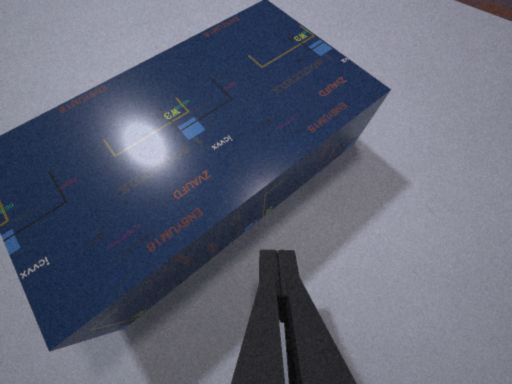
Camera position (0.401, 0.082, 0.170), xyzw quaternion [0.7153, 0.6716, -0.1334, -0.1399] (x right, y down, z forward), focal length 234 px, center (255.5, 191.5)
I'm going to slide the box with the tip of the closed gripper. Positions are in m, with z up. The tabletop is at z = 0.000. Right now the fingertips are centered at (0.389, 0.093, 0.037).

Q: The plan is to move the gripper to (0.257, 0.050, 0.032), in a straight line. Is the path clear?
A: No.

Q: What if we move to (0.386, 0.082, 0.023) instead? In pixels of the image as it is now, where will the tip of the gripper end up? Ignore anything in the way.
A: (256, 261)
